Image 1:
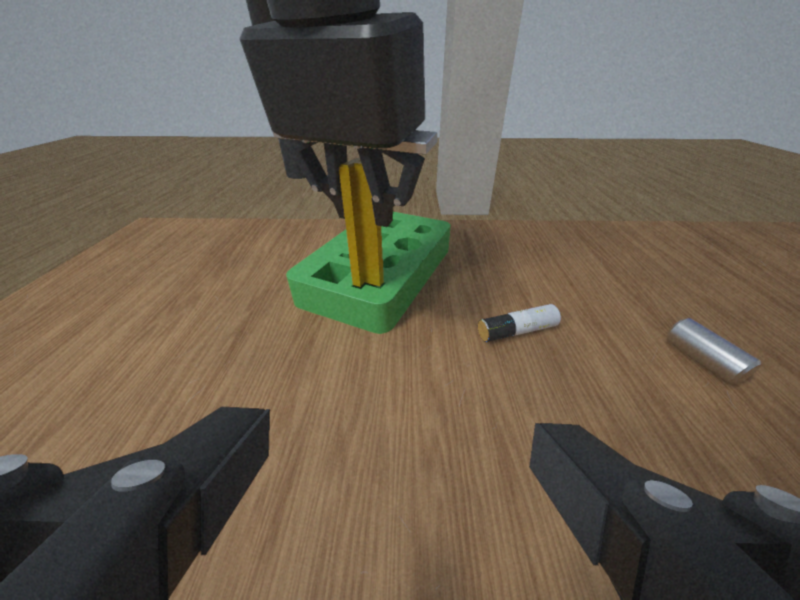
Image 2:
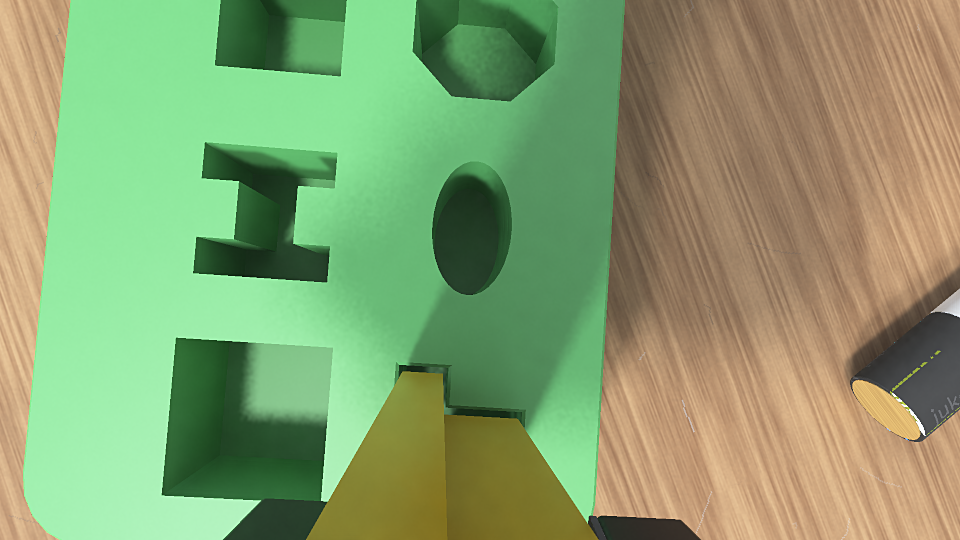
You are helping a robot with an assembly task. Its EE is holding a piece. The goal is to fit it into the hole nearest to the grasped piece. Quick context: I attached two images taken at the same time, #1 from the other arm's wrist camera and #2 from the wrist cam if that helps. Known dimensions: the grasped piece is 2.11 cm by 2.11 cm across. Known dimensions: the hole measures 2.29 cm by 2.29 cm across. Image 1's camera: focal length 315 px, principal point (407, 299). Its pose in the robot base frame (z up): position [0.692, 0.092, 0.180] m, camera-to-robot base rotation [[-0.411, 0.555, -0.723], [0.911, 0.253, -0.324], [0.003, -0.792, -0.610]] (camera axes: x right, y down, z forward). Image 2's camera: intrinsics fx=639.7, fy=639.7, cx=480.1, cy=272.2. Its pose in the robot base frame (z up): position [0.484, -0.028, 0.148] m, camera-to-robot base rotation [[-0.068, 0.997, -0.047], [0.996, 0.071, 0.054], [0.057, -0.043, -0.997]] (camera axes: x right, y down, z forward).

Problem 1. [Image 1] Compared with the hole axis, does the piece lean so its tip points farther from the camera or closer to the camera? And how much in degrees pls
0°
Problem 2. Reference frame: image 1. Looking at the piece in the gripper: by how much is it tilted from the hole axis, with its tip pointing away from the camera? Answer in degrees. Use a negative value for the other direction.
0
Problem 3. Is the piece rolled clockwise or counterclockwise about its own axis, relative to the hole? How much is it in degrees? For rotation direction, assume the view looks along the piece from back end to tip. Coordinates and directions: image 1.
0°
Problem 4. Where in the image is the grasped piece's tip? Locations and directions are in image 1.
(370, 282)
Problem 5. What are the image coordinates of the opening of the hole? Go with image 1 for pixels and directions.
(370, 282)
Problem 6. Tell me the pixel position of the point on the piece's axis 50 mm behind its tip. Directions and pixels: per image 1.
(366, 225)
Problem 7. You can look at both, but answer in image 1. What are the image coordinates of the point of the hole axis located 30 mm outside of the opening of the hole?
(368, 250)
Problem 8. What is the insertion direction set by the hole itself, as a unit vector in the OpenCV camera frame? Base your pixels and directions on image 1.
[0.00, 0.79, 0.61]
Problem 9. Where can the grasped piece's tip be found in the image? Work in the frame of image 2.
(457, 433)
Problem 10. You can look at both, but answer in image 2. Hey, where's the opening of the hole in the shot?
(457, 432)
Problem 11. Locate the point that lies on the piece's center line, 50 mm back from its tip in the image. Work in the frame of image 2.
(470, 531)
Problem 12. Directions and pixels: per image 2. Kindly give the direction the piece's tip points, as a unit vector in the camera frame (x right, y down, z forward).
[-0.06, 0.05, 1.00]
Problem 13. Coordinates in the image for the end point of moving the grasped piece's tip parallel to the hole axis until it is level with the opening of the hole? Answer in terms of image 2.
(457, 432)
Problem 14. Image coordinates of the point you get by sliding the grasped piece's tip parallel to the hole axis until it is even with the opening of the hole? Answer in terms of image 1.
(370, 282)
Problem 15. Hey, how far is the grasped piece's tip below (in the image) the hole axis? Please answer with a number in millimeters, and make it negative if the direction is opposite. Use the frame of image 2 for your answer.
0
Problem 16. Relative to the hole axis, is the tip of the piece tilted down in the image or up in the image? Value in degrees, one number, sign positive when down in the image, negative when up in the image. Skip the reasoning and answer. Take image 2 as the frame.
0
